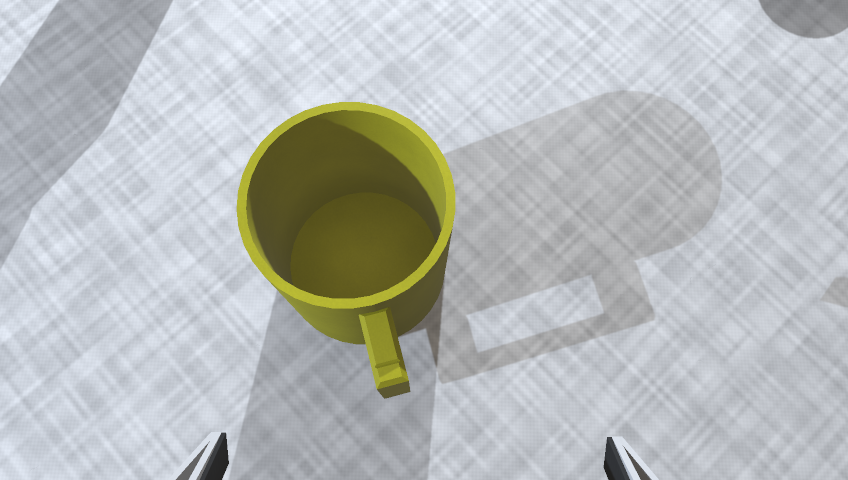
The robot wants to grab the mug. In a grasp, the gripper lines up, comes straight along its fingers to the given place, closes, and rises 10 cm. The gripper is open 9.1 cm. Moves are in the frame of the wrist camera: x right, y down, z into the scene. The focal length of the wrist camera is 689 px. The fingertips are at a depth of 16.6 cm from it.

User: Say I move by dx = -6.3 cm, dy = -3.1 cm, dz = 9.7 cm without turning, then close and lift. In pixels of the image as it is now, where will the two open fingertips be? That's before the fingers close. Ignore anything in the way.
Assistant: [135, 289] and [374, 292]

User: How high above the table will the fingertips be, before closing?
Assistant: 7.6 cm

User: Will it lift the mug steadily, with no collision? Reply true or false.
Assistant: false
